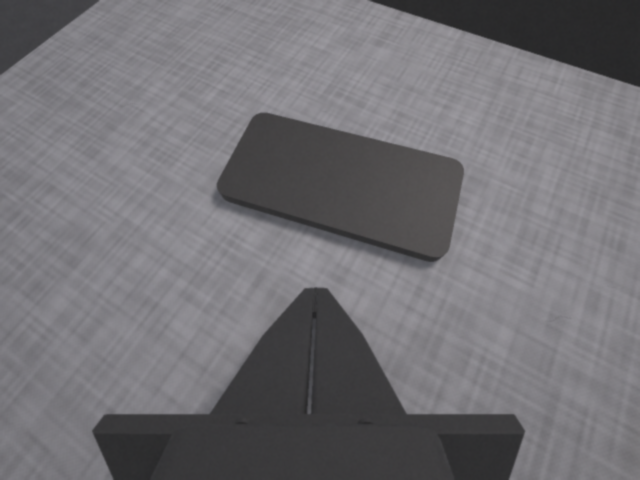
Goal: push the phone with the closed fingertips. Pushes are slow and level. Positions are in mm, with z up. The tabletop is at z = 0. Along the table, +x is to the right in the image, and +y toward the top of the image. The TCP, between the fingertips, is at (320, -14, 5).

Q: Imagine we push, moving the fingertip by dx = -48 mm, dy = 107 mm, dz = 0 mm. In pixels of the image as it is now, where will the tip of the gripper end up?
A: (250, 143)

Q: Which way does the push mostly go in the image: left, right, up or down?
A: up

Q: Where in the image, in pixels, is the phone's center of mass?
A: (339, 180)

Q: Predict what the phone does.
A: It slides, and turns clockwise by about 25° (seen from above).

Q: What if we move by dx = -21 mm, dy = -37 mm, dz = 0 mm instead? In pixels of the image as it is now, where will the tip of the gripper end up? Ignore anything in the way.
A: (276, 358)
